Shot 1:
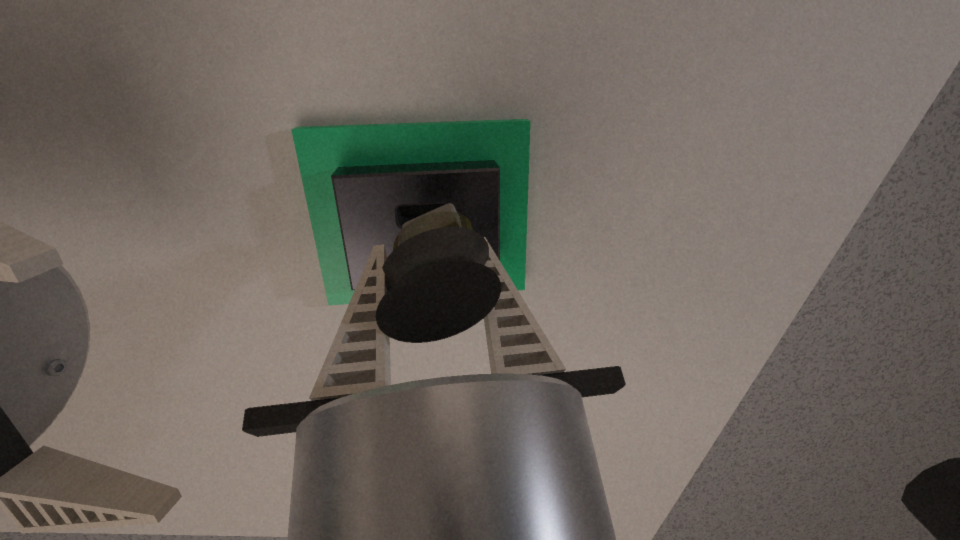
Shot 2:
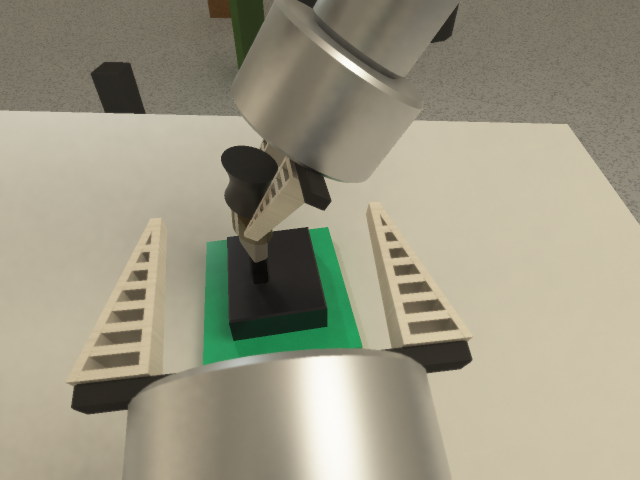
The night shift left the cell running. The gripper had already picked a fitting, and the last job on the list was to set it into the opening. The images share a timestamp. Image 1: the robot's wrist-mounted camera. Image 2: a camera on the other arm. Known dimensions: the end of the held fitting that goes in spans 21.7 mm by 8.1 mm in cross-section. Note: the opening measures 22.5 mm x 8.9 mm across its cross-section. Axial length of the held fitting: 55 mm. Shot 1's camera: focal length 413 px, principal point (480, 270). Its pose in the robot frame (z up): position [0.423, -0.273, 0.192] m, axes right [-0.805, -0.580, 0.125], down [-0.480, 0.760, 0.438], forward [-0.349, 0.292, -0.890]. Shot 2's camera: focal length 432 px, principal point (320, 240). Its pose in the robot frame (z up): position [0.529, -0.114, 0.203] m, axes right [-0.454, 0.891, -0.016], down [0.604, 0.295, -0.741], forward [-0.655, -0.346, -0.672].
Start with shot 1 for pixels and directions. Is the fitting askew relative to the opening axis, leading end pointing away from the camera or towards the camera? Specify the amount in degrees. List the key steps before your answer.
If it were straight, the fitting would be seen about 19° from end-on
It's seen about 24° from end-on
Its tail end leans 24 - 19 = 5° away from the camera, so its leading end points towards the camera
=> 5° towards
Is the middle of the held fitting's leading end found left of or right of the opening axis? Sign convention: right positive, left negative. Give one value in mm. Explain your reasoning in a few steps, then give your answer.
Leading end at (430, 221), opening at (424, 215)
Gap along the axis ≈ 13.0 mm
Pushed straight in, it lands at (430, 210)
Its miss has a component of 5.6 px right
Scale that way ≈ 2.41 px/mm
Offset = 5.6 / 2.41 = 2.3 mm
=> +2.3
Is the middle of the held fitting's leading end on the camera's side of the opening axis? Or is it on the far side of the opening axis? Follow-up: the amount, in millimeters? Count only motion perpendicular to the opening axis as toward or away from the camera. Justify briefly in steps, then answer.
Shot 1: leading end at (430, 221), opening at (424, 215)
Shot 2: leading end at (253, 249), opening at (259, 268)
Let g be the gap along the axis, d the offset away from shot 1's camera, and s the offset to the right in shot 1
s ≈ 2.3 mm
In shot 1 it looks 2.2 mm out along the axis: 0.32 g + 0.95 d - 0.02 s = 2.2
In shot 2 it looks 10.9 mm out along the axis: 0.7 g - 0.06 d + 0.71 s = 10.9
Solving: g = 13.1 mm, d = -2.0 mm
=> 2.0 mm to the camera's side
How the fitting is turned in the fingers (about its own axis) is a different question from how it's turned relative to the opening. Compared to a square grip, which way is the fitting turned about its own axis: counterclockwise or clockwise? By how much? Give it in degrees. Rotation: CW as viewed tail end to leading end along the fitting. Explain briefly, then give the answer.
Across its leading end, its midline runs from (407, 231) to (455, 210)
Square in the fingers, that would run from (404, 223) to (457, 219)
So it's rolled about 22° counterclockwise
=> 22° counterclockwise
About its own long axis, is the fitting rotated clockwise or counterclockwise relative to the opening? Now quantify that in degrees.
22° counterclockwise
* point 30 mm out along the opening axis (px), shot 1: (425, 242)
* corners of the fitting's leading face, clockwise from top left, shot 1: (402, 223), (450, 202), (459, 218), (411, 239)
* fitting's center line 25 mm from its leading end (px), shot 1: (433, 251)
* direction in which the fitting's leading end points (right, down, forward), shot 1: [-0.14, -0.51, 0.85]
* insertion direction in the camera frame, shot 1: [-0.13, -0.44, 0.89]
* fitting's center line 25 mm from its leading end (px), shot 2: (251, 213)
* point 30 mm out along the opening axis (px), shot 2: (253, 228)
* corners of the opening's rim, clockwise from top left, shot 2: (250, 255), (265, 254), (268, 281), (252, 283)
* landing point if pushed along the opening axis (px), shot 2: (255, 265)
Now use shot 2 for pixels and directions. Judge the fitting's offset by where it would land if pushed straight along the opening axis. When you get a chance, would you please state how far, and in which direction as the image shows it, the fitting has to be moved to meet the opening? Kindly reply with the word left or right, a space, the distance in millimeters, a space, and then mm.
right 1.8 mm
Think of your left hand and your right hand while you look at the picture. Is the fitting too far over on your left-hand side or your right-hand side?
It's too far over on the left-hand side.
